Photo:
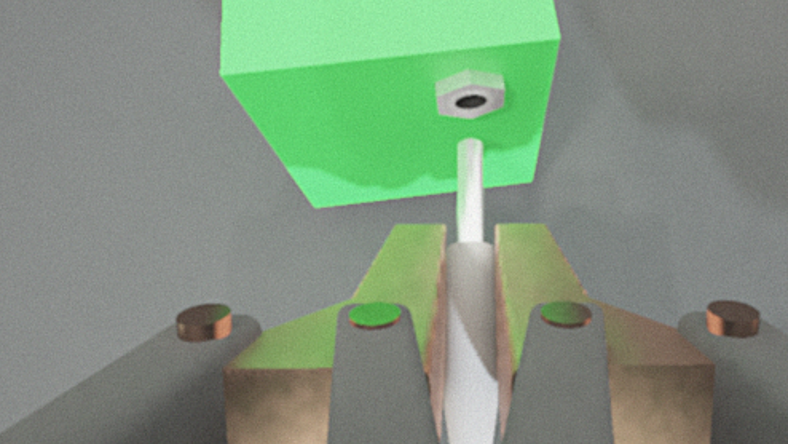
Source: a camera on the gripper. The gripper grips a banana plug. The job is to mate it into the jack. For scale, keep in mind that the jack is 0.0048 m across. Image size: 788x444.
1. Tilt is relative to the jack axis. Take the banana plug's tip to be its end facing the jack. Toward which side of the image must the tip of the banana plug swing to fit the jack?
Left
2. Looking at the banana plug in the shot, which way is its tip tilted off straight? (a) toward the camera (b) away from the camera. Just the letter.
b
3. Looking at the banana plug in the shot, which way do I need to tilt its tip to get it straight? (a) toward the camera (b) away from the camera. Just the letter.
a
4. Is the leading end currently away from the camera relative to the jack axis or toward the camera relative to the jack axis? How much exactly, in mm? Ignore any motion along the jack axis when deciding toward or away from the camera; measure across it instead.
11.3 mm away
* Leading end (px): x=470, y=142
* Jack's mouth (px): x=470, y=101
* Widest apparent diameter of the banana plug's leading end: 17 px
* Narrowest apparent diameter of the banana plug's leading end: 9 px
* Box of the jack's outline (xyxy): [454, 94, 487, 109]
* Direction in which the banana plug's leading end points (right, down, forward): [-0.01, -0.86, 0.50]
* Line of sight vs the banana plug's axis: 60°
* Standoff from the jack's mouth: 1.4 mm
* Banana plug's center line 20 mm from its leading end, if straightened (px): x=486, y=266
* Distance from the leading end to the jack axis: 11.4 mm
